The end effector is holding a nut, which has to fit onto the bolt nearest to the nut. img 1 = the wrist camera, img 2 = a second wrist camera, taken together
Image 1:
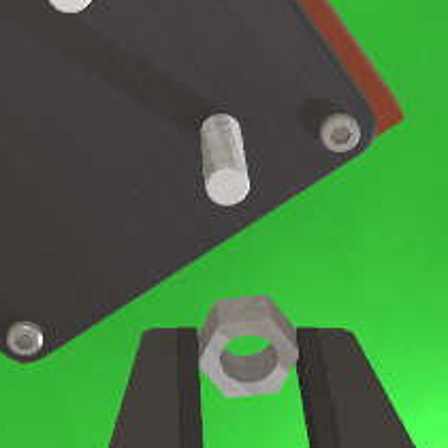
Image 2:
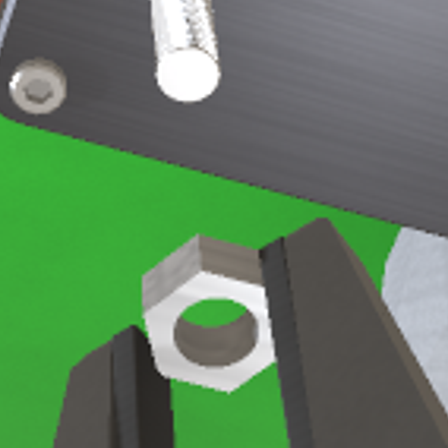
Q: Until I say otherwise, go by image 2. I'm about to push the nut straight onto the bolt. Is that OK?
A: Yes. It's lined up and straight, so push it straight on.

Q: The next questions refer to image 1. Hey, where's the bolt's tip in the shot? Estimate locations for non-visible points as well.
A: [227, 187]

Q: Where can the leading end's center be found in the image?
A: [245, 332]

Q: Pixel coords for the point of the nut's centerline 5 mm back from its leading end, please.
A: [248, 358]

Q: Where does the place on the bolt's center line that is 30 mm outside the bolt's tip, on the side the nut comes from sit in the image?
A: [242, 309]

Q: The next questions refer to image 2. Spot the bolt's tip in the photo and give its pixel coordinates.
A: [188, 75]

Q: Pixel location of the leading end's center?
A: [211, 292]

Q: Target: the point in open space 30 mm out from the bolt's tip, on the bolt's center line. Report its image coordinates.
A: [208, 258]

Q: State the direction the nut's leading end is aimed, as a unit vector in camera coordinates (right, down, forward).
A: [-0.01, -0.51, 0.86]

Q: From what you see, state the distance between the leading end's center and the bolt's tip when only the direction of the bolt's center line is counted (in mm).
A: 34.6 mm

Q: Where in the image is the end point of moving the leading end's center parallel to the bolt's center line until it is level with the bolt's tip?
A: [188, 74]

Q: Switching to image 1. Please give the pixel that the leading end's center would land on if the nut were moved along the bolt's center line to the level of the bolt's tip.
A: [227, 187]

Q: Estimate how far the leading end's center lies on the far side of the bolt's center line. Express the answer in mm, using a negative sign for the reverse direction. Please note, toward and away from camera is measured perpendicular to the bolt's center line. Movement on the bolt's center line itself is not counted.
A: 0.1
